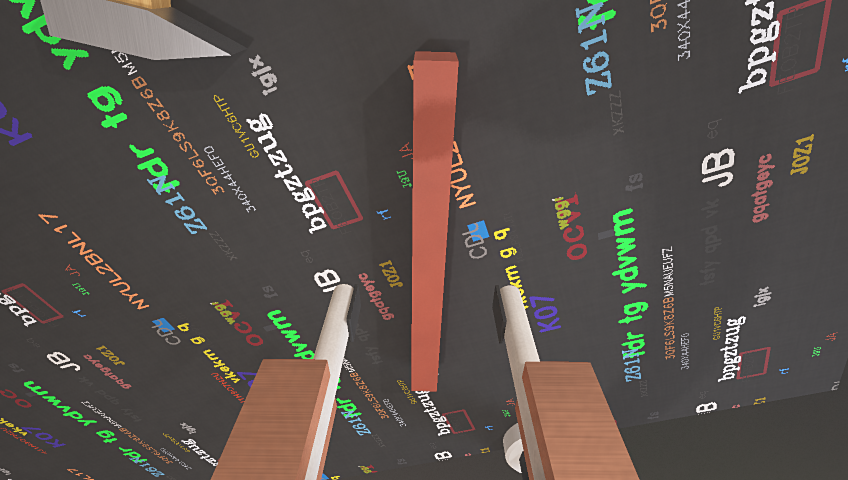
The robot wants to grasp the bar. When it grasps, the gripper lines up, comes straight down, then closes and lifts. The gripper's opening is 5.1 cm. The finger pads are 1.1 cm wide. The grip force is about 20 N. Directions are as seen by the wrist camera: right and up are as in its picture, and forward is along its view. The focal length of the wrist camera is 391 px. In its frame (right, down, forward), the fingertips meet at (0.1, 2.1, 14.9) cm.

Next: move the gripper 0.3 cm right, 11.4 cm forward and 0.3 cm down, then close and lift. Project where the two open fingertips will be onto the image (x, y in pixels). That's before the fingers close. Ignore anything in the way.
(392, 275) and (467, 276)

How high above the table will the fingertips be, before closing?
3.2 cm

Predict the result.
The fingers miss it, and close on air.

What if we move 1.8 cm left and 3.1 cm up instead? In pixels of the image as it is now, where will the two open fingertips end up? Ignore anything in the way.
(312, 214) and (446, 215)

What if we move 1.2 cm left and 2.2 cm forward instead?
(340, 287) and (456, 288)

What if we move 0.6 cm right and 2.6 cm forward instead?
(383, 286) and (497, 287)

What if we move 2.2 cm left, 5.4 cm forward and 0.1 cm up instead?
(334, 278) and (432, 279)

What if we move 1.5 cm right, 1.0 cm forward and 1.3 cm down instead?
(401, 323) and (526, 324)

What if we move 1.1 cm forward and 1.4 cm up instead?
(364, 257) and (488, 258)
